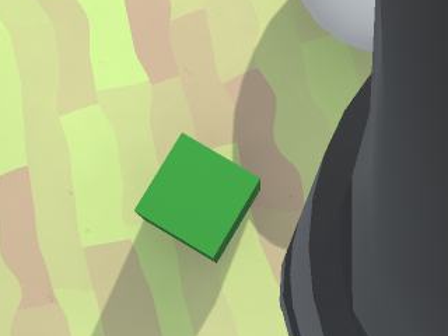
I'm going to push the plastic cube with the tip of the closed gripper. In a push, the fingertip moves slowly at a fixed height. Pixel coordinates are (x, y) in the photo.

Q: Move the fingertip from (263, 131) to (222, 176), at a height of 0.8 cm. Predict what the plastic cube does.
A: It slides along with almost no turn.
